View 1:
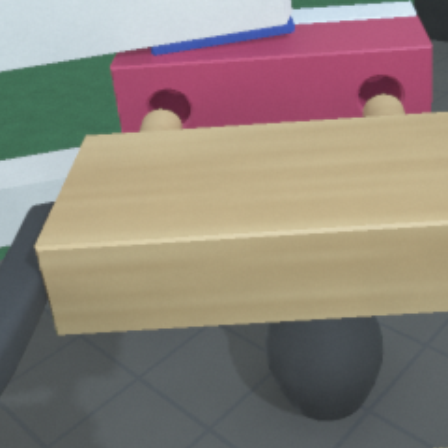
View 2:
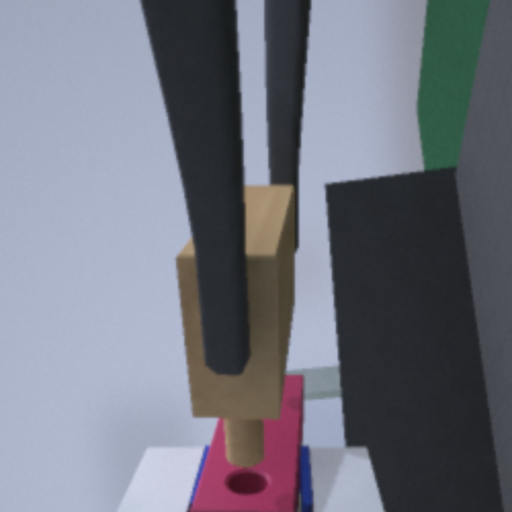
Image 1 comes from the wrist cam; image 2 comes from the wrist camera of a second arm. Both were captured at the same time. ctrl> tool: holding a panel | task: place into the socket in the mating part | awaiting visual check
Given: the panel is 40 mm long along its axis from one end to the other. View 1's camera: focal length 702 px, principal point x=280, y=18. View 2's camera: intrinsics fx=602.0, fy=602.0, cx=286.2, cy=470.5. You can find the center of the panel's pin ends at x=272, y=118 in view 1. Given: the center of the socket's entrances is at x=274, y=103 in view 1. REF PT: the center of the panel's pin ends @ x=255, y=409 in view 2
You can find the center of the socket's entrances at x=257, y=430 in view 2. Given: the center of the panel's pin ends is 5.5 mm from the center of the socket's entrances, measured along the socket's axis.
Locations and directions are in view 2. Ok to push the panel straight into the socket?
Yes. It's lined up and straight, so slide it straight in.
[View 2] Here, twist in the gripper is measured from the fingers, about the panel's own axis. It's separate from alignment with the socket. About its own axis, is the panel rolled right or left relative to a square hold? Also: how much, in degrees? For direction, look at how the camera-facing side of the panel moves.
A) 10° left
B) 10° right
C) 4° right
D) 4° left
C
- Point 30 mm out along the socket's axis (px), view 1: x=274, y=203
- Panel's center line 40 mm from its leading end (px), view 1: x=271, y=278
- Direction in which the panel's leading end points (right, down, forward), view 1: [-0.01, -0.38, 0.93]
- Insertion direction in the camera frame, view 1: [-0.01, -0.38, 0.93]
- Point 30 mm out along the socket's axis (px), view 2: x=252, y=298
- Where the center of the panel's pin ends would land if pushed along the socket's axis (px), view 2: x=256, y=430
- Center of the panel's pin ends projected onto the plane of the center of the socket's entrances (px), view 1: x=272, y=103
